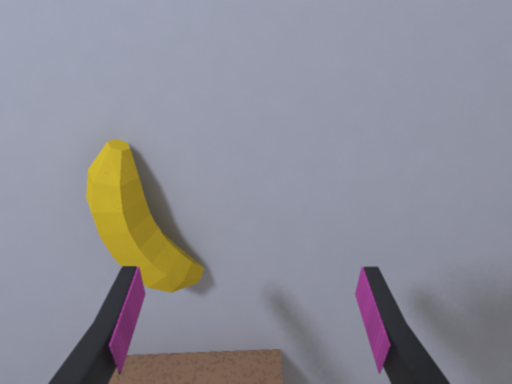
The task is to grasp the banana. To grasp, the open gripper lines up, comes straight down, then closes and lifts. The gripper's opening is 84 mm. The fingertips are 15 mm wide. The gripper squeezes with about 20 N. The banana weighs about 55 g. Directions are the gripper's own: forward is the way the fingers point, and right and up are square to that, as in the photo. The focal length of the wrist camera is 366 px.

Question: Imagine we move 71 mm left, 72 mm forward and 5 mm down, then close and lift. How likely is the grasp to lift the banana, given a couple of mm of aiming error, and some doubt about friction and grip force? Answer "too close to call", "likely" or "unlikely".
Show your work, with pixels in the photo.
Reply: Open fingertips: (48, 190) and (199, 190)
Their height above the table: 8 mm
Way in: clear.
The fingers overlap it by 20 mm from their tips.
Width at the pads: 32 mm
Once gripped, the pads press on it head-on.
Weight: about 55 g
Center of mass: (139, 233), 28 mm horizontally from the middle of where it's gripped
The pads can hold that.
Answer: likely

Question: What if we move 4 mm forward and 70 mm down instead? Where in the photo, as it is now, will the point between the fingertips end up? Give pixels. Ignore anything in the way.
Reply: (250, 372)

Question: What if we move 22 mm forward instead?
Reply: (250, 242)
